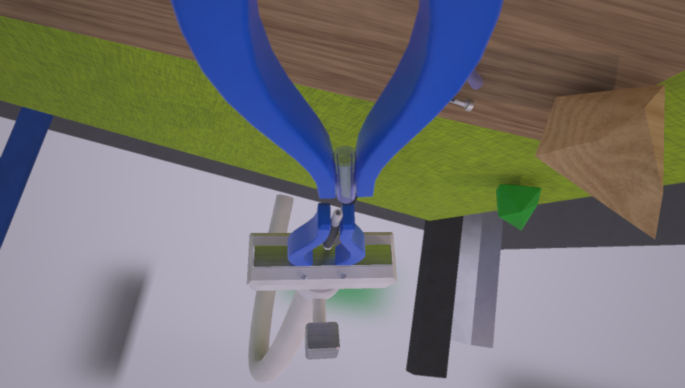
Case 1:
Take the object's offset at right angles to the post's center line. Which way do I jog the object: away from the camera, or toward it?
toward

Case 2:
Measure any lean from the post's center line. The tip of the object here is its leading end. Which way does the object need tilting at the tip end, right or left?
Left

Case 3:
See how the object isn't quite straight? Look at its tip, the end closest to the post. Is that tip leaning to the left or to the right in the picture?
Right

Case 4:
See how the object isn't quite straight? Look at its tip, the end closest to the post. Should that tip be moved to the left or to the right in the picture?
Left

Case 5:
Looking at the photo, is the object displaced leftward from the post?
No

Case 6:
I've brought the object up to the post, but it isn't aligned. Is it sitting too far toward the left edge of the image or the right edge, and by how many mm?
The right edge, 1 mm
